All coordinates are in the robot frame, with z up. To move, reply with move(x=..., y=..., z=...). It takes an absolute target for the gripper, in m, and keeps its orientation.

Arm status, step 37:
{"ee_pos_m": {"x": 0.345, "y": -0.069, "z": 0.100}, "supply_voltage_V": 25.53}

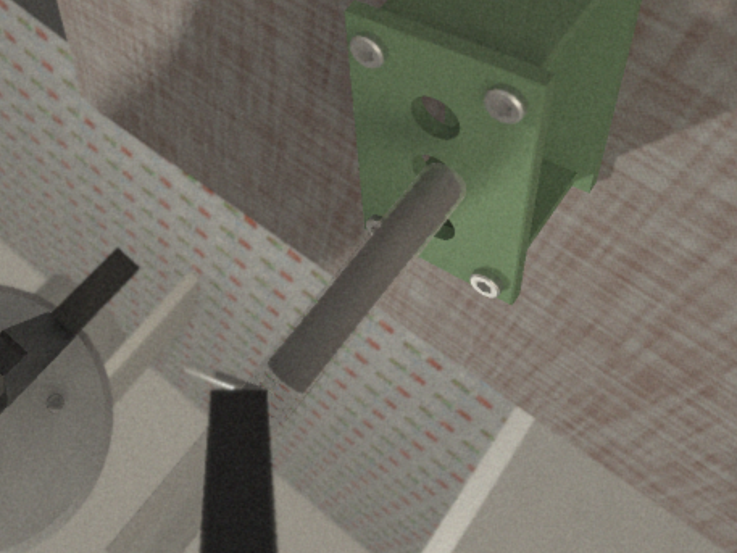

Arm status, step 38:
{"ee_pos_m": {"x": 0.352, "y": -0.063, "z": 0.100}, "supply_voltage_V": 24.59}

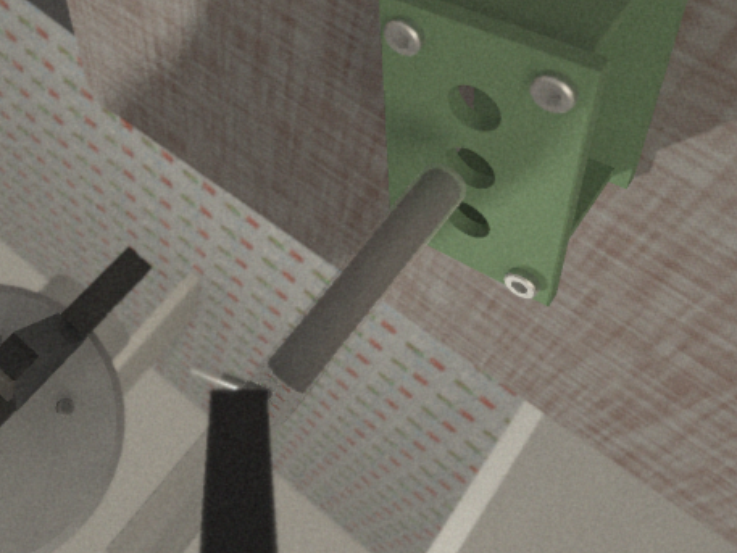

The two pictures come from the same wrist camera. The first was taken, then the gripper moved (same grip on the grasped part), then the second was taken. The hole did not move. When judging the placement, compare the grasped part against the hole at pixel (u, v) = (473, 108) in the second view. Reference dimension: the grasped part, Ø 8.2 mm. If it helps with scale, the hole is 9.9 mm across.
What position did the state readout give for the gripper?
{"x": 0.352, "y": -0.063, "z": 0.100}
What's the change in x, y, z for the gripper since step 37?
{"x": 0.007, "y": 0.006, "z": 0.000}
